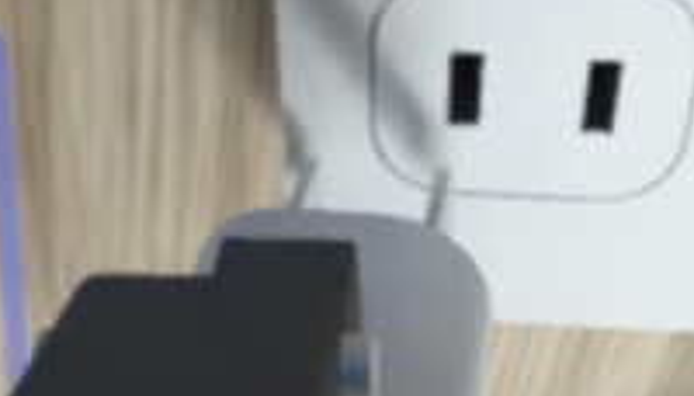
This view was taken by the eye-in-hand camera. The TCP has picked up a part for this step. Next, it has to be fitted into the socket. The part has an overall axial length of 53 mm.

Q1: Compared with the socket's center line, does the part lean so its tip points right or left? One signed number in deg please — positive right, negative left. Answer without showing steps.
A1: 6
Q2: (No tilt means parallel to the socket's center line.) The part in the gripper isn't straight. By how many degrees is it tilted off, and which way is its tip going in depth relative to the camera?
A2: 8°, tip away from the camera
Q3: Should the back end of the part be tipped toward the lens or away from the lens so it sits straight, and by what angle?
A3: Away from the lens, 8°
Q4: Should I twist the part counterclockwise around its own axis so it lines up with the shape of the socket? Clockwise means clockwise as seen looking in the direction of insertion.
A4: No
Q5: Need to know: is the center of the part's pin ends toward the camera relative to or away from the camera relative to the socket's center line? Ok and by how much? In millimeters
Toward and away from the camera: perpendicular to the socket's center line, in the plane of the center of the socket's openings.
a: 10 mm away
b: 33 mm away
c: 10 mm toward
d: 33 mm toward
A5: a
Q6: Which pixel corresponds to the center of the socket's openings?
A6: [533, 93]
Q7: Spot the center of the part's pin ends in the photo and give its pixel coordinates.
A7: [379, 190]
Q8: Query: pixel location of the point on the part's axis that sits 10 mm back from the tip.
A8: [363, 246]
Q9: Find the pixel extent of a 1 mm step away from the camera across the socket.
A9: 9.2
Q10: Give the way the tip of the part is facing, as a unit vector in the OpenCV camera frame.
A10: [0.09, -0.69, 0.72]
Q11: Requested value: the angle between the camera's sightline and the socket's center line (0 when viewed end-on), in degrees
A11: 35
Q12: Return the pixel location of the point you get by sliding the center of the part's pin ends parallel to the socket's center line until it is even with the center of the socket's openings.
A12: [380, 175]
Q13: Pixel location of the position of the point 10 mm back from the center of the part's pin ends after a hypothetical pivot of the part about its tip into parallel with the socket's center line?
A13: [374, 260]
